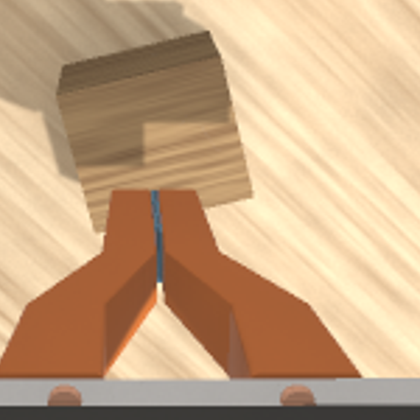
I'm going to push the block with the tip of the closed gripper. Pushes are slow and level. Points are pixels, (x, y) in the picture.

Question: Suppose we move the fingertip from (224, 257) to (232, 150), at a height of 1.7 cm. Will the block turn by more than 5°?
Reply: Yes.
